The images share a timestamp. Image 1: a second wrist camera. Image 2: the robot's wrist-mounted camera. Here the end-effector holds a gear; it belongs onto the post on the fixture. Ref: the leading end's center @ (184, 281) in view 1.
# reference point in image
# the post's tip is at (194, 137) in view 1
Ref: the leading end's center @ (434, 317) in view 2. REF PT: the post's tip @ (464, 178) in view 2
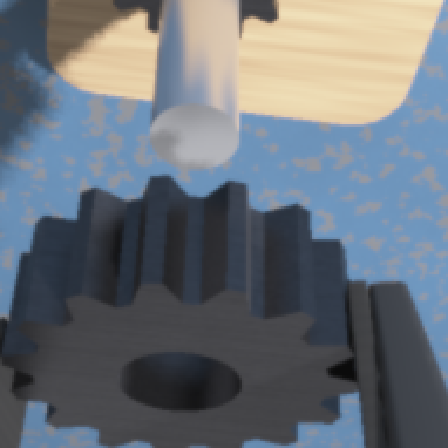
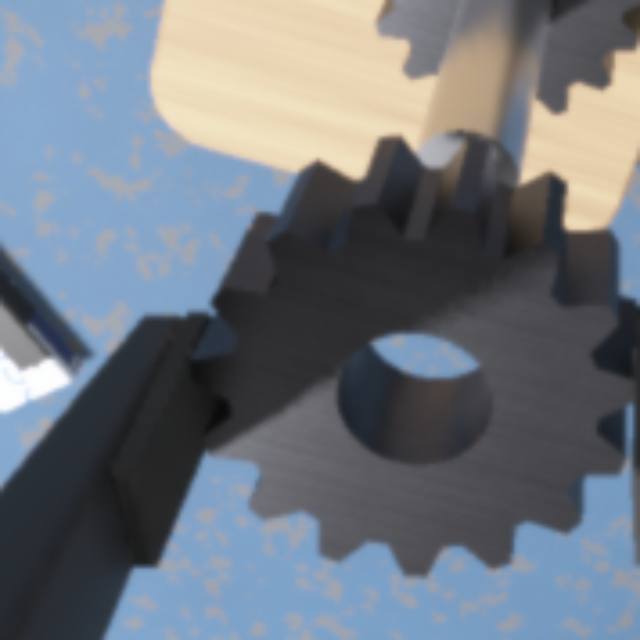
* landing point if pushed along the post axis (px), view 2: (467, 178)
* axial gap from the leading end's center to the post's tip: 26.0 mm
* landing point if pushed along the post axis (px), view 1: (191, 137)
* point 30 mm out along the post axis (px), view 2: (424, 342)
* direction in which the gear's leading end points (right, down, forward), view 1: [0.05, -0.76, 0.64]
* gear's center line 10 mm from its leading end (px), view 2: (420, 375)
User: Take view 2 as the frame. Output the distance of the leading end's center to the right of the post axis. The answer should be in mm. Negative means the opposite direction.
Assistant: 0.4
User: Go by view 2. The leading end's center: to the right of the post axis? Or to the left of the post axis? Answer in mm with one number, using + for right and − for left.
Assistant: 0.4
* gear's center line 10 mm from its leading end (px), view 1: (181, 352)
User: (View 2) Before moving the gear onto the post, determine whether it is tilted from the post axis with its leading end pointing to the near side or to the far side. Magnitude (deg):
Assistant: far side, 5°
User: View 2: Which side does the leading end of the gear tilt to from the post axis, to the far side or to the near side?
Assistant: far side
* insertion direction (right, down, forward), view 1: [0.04, -0.70, 0.71]
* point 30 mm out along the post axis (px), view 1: (186, 307)
